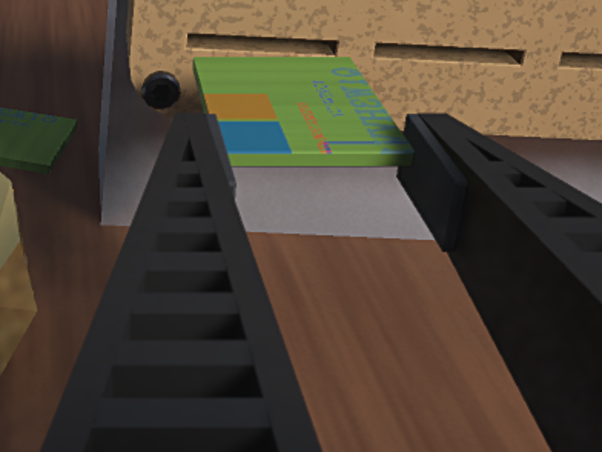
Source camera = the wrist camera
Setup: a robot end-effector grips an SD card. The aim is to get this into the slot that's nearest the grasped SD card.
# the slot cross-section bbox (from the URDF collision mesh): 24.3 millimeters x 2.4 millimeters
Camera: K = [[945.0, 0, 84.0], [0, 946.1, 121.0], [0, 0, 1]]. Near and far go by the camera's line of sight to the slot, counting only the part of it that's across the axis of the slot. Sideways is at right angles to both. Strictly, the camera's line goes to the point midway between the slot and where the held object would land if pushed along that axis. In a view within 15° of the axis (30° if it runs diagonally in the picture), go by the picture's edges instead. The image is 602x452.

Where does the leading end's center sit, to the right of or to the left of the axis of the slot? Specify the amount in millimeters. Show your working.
Leading end at (270, 62), slot at (261, 45)
Gap along the axis ≈ 8.0 mm
Pushed straight in, it lands at (261, 44)
Its miss has a component of 0.6 px to the right
Scale that way ≈ 6.32 px/mm
Offset = 0.6 / 6.32 = 0.1 mm
Answer: 0.1 mm right
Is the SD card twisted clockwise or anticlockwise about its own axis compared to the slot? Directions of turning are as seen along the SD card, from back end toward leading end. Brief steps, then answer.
Across its leading end, its midline runs from (192, 62) to (348, 62)
Matched to the slot, that would run from (193, 58) to (348, 66)
So it's rolled about 3° anticlockwise
Answer: anticlockwise
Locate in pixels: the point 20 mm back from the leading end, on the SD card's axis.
(297, 118)
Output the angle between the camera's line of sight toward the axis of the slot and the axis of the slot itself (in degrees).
23
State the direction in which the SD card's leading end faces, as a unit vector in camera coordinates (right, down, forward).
[0.00, -0.43, 0.90]
